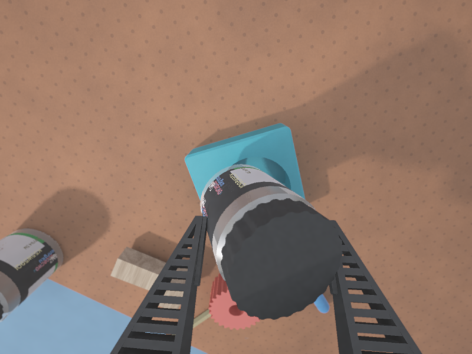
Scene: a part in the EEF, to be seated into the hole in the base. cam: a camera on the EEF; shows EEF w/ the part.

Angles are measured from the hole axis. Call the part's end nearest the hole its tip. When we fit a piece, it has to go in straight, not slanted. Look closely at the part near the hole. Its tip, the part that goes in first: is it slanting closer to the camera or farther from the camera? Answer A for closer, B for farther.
B
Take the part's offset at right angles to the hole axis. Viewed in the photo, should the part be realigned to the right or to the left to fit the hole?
Right
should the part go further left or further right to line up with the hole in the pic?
further right
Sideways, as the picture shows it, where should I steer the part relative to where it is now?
Further right
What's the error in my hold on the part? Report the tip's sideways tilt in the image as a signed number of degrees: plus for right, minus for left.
-17°
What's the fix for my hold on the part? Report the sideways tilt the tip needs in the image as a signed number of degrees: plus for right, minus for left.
17°
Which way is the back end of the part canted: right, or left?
It's canted right.
